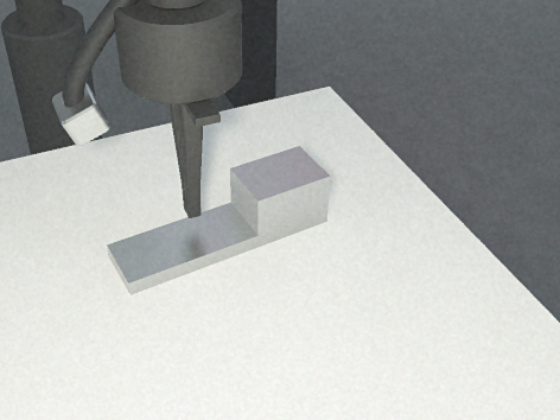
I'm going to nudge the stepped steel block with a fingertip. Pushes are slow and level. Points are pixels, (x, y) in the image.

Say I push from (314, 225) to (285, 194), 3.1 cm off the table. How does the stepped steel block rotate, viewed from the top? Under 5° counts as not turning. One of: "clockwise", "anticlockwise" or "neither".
anticlockwise
